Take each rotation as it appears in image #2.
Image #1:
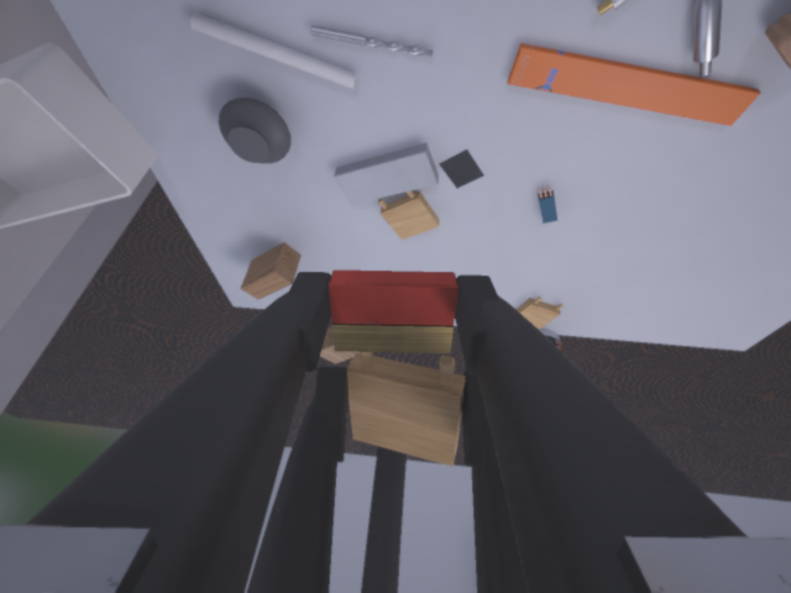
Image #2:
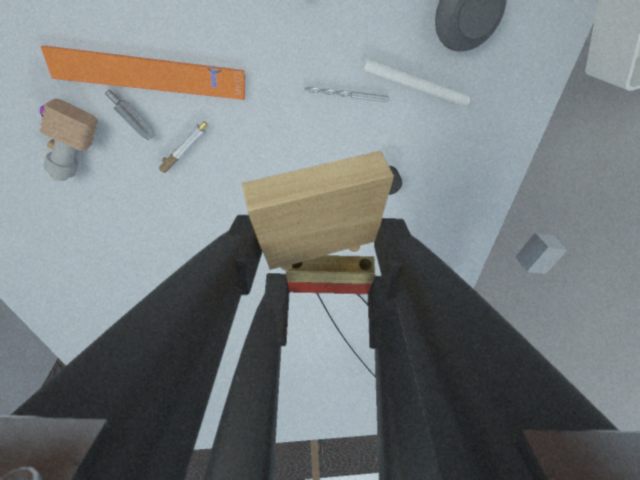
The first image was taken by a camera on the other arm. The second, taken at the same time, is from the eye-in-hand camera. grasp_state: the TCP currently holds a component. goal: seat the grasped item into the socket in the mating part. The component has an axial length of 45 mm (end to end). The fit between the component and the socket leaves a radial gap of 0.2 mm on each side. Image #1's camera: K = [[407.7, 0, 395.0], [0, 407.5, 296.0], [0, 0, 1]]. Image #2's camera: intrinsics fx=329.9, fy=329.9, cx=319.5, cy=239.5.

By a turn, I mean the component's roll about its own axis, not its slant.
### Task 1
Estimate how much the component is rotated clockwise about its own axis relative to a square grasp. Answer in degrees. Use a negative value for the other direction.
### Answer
-17
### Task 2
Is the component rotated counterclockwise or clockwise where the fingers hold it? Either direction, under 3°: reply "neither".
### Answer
counterclockwise
